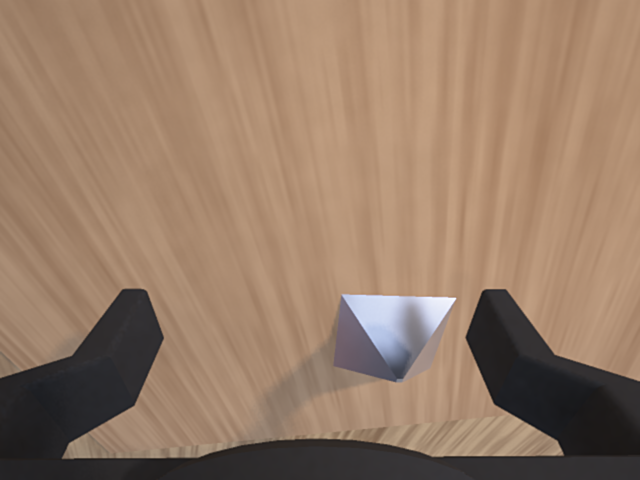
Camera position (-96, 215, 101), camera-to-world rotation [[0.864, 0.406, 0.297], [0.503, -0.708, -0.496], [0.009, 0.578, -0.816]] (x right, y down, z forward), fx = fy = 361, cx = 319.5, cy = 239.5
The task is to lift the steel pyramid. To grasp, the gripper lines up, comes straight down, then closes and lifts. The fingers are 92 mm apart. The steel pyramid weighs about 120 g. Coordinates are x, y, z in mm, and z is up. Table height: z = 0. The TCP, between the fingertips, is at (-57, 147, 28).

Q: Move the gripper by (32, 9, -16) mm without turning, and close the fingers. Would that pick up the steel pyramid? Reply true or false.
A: false

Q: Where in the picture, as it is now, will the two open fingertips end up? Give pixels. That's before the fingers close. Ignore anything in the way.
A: (276, 296) and (545, 296)
